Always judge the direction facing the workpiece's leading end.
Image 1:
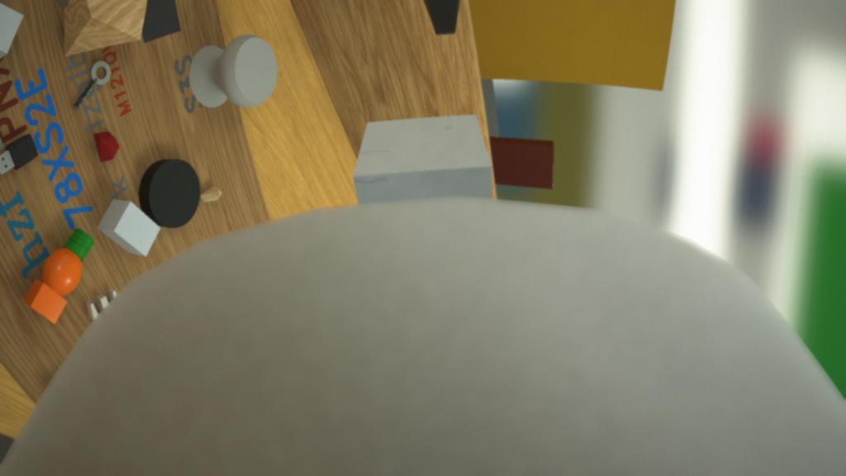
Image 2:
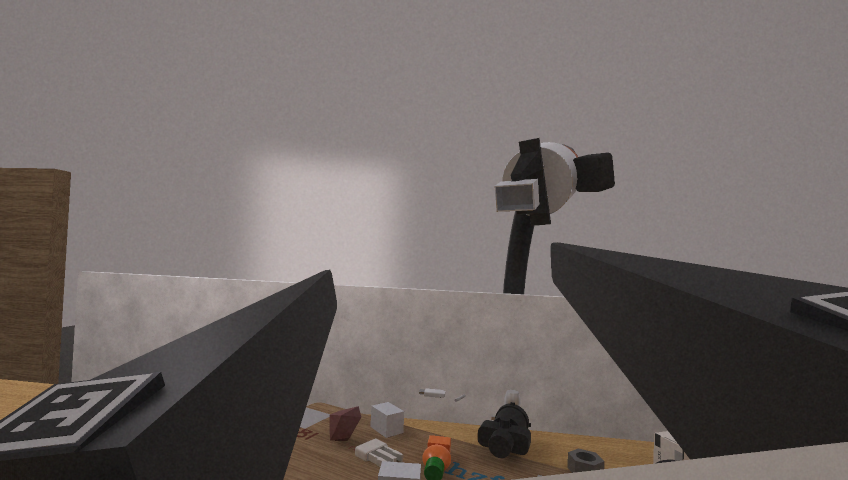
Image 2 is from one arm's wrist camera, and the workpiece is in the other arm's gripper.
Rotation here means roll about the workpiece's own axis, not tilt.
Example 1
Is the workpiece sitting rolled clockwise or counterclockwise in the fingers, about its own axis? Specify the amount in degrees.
clockwise, 5 degrees
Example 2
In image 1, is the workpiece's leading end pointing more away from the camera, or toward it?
away
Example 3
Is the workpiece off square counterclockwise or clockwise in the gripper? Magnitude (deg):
clockwise, 5 degrees
